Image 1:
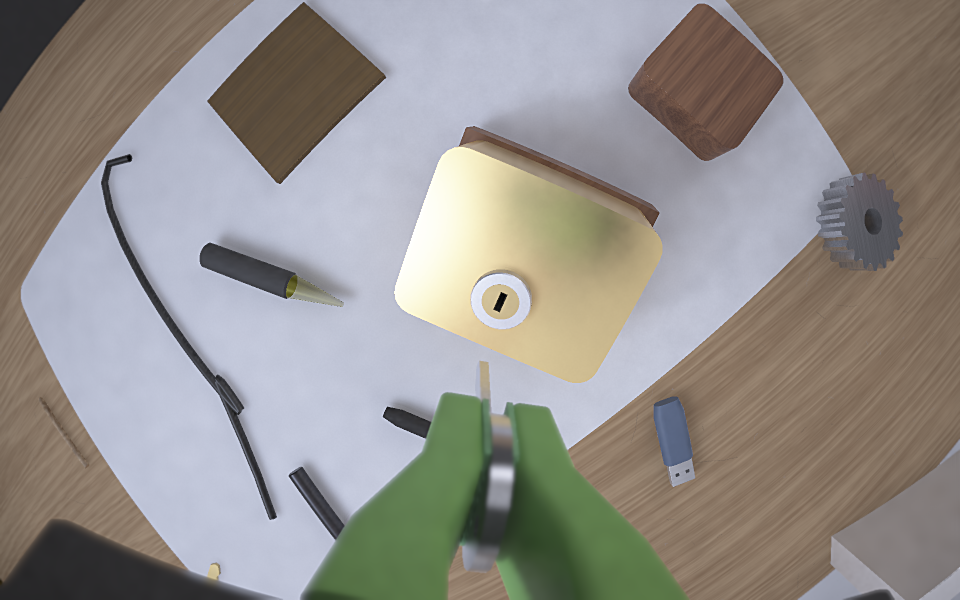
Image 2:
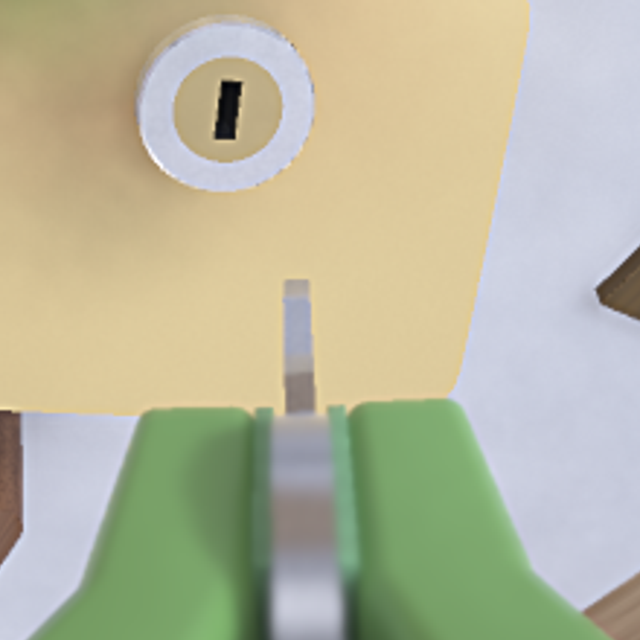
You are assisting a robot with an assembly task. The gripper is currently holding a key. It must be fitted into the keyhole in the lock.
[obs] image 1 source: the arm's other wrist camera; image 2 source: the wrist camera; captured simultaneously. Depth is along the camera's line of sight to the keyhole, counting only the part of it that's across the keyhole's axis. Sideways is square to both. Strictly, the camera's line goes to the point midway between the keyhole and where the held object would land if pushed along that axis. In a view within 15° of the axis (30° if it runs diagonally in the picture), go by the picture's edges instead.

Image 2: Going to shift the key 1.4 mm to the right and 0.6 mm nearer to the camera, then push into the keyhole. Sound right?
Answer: No. Swing the key's rear end 11° to the right, pivoting on its tip. Roll it 10° clockwise, as seen from its rear end. Then make that move, and slide it straight in.
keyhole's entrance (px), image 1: (500, 302)
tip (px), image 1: (481, 367)
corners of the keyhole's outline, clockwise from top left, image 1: (500, 291), (507, 294), (499, 312), (493, 309)
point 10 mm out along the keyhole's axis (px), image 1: (496, 314)
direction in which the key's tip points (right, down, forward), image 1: [-0.01, -0.38, 0.93]
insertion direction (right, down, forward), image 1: [0.17, -0.38, 0.91]
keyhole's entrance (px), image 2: (228, 110)
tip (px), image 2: (296, 290)
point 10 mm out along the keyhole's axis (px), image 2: (242, 139)
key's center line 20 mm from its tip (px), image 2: (300, 422)
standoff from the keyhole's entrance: 44.9 mm
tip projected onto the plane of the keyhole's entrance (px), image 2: (219, 119)
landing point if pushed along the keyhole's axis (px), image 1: (504, 300)
